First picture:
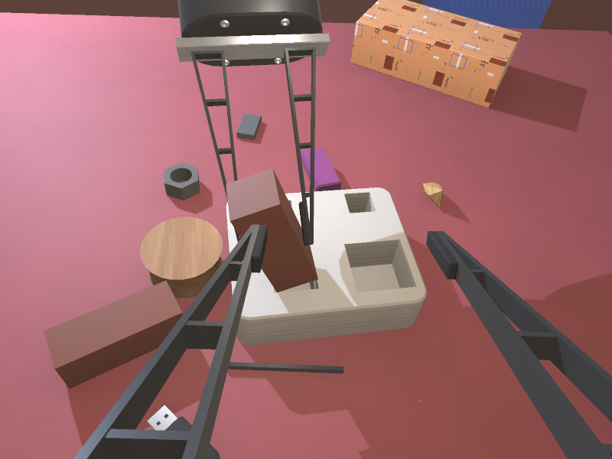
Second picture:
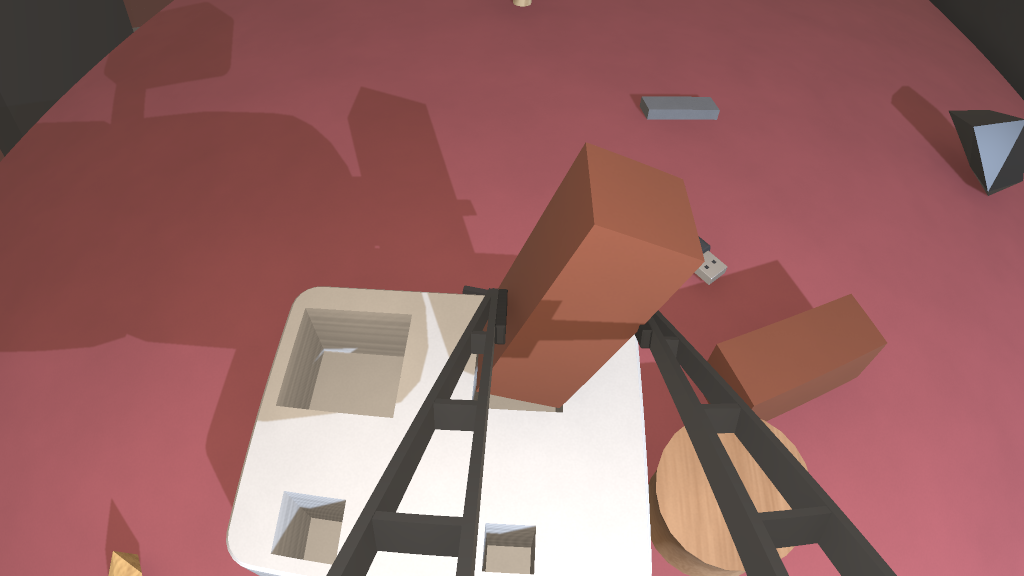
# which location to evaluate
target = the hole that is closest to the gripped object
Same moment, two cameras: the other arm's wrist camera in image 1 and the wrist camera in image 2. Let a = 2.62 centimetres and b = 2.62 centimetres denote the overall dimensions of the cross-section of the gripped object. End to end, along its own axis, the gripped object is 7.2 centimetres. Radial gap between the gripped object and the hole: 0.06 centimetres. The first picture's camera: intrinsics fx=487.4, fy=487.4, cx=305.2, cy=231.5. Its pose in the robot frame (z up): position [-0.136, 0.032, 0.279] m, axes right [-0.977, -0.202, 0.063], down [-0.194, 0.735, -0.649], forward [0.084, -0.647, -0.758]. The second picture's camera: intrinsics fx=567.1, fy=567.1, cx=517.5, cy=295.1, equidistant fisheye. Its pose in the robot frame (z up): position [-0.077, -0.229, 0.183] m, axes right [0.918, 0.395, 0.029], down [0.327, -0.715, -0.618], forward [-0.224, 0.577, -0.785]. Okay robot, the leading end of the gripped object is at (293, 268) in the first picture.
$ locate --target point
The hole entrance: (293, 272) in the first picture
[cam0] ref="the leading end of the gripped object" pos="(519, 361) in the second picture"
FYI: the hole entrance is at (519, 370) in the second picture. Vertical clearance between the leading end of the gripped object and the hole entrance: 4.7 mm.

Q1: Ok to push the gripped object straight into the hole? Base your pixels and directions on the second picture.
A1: No. Tilt the gripped object's back end 20 degrees left, pivoting on its bottom. Then slide it straight in.
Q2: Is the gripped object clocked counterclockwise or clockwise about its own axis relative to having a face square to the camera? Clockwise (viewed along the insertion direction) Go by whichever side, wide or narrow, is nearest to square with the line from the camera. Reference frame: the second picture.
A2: counterclockwise
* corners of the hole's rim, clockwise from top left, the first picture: (269, 257), (311, 253), (318, 288), (274, 292)
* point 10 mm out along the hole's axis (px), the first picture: (294, 262)
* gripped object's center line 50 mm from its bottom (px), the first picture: (266, 219)
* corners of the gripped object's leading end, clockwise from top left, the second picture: (481, 316), (558, 335), (559, 408), (475, 391)
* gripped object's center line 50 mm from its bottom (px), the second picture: (597, 261)
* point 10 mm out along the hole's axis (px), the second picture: (520, 353)
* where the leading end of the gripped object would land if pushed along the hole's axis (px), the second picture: (519, 369)
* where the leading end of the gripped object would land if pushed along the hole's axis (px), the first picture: (293, 273)
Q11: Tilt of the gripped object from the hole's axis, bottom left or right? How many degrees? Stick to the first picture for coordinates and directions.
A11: right, 19 degrees
